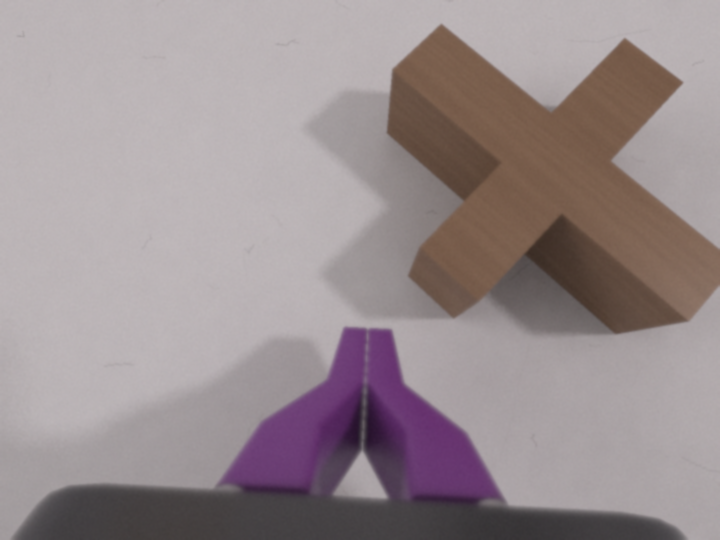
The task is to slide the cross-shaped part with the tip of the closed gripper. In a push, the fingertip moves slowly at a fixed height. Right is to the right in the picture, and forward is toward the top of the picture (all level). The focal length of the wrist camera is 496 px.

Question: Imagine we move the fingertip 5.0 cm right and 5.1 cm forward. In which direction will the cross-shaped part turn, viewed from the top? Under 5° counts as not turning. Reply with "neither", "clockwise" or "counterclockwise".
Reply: neither
